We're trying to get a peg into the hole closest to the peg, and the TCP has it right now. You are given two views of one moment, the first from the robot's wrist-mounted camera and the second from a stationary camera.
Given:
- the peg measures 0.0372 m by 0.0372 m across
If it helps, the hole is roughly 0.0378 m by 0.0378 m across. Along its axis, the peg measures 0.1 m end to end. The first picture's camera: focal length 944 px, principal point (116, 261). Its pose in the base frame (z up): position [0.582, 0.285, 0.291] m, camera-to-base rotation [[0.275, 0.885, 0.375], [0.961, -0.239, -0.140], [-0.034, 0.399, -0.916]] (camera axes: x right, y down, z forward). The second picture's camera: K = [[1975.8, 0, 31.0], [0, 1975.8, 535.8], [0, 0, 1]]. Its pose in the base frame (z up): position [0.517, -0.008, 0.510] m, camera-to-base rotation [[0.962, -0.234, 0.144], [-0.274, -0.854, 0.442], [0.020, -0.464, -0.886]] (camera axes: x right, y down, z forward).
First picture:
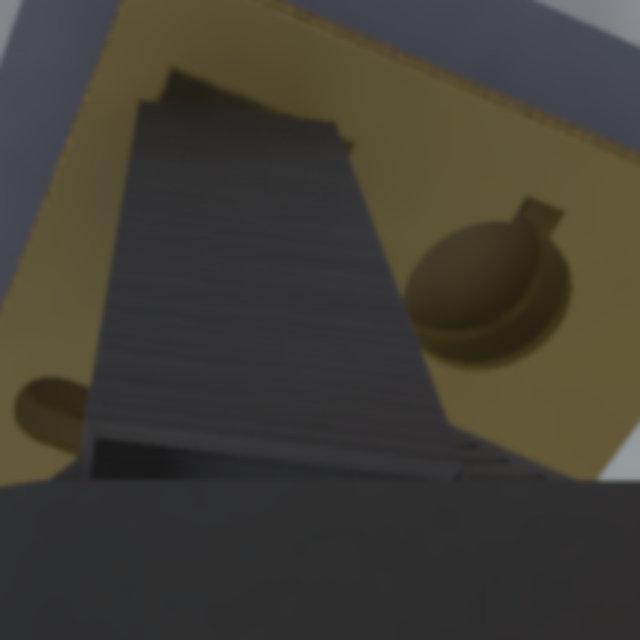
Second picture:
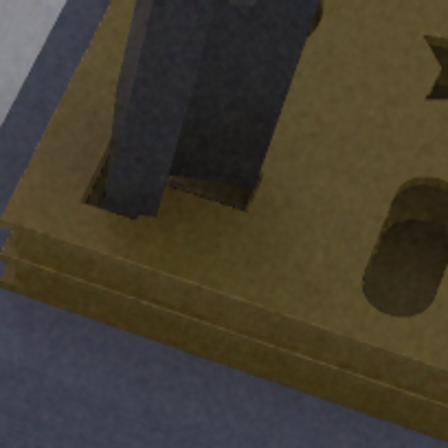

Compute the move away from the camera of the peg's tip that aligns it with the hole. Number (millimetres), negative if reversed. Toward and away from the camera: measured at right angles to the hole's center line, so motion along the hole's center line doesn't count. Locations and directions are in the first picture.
0.1
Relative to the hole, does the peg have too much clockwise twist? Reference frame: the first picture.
No.
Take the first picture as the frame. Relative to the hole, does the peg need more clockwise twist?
Yes.
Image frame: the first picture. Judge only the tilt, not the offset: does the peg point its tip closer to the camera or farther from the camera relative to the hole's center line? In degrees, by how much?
4.0 degrees closer
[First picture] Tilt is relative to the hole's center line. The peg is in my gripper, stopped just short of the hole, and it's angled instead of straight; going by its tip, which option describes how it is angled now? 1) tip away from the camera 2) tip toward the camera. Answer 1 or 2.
2
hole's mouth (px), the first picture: (221, 193)
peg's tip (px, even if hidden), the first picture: (222, 197)
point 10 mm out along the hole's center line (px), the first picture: (225, 210)
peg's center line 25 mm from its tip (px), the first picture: (225, 256)
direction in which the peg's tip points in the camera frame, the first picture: [0.08, -0.47, 0.88]
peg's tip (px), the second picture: (182, 162)
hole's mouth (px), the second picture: (181, 168)
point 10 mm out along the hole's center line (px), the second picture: (185, 143)
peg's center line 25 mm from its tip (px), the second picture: (200, 100)
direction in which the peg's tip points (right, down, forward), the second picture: [-0.10, 0.42, 0.90]
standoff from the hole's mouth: 2.4 mm
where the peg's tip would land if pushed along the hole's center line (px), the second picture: (181, 168)
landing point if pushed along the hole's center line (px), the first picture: (221, 193)
